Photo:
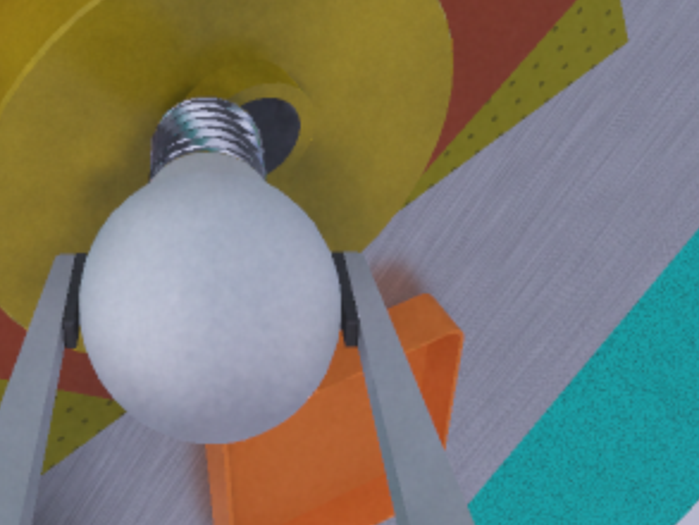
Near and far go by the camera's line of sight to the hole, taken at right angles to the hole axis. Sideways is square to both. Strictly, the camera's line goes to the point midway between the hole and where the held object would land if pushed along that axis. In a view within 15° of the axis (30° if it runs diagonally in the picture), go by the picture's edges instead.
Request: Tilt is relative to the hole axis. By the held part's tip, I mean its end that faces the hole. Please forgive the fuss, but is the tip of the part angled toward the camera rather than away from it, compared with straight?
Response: No
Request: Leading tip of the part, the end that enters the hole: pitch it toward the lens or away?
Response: Toward the lens
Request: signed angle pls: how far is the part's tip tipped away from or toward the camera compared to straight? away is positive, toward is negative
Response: +21°
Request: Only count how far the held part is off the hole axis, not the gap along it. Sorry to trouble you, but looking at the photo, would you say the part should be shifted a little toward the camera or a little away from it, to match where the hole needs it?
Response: away
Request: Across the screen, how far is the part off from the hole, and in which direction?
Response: 9.1 mm to the left
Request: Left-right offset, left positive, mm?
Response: 9.1 mm
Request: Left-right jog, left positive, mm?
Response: -9.1 mm
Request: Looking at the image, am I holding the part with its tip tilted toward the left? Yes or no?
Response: No
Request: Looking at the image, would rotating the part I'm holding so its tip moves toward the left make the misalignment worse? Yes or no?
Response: No
